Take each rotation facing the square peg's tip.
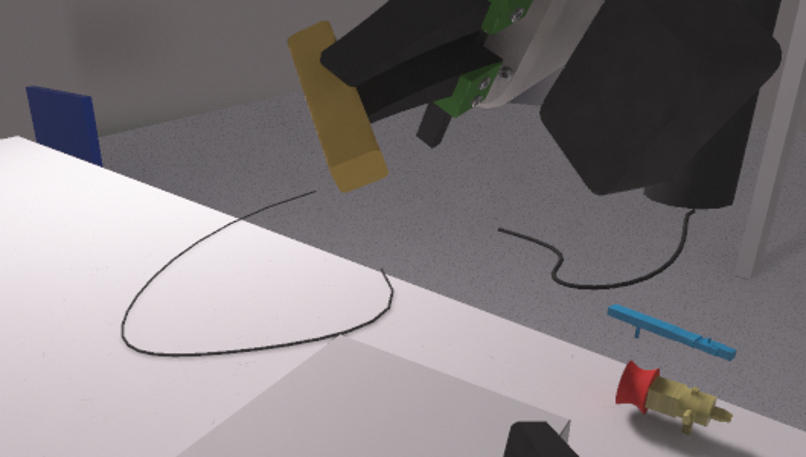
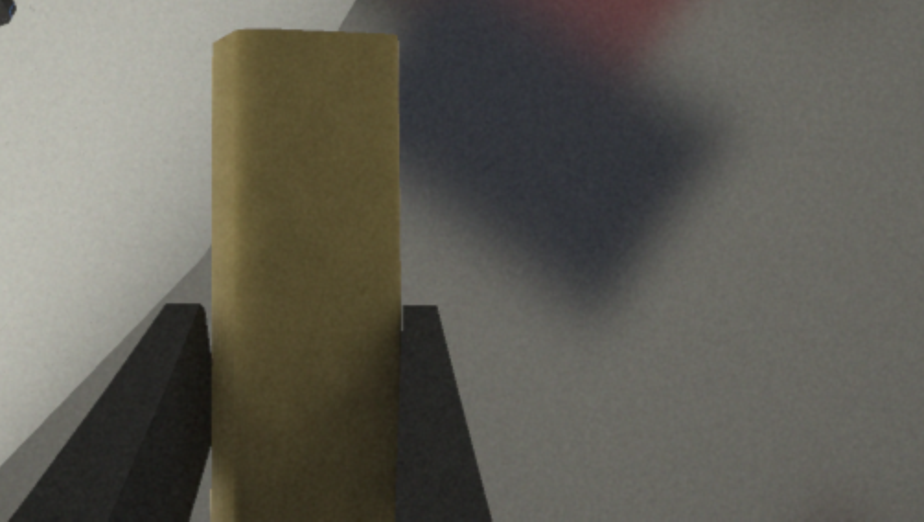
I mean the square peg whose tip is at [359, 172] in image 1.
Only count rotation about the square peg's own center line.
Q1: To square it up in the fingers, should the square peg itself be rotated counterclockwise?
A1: no
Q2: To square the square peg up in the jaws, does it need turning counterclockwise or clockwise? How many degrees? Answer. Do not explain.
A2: clockwise, 25°
